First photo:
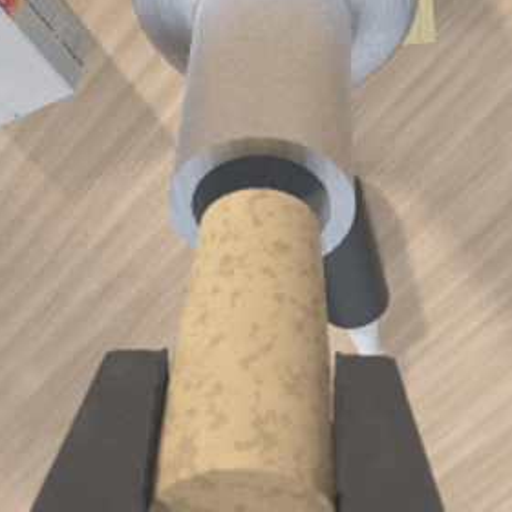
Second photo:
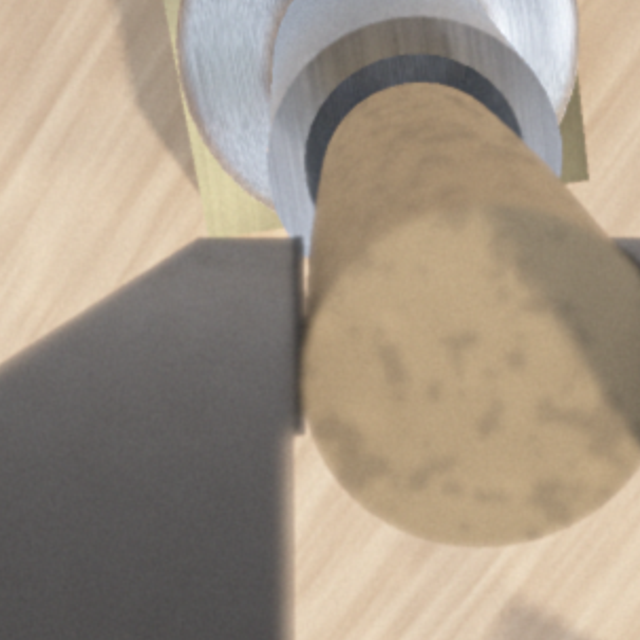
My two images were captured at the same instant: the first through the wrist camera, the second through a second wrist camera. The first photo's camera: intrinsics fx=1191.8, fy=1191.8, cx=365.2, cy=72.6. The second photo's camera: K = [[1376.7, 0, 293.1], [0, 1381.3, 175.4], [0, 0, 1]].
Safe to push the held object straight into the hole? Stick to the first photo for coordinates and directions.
Yes. It's lined up and straight, so guide it straight in.
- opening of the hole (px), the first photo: [261, 207]
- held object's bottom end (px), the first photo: [260, 231]
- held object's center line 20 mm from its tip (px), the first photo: [253, 349]
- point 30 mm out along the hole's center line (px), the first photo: [250, 382]
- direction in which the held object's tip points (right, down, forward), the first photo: [-0.02, -0.63, 0.78]
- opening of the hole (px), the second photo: [414, 162]
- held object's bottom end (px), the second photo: [418, 177]
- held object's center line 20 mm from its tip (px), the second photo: [443, 250]
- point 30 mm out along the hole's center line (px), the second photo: [451, 282]
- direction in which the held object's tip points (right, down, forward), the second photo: [0.00, -0.26, 0.97]
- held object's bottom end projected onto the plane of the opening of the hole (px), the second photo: [413, 162]
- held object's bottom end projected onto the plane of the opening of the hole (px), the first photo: [261, 207]
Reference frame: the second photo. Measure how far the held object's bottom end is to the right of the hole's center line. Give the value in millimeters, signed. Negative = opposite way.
0
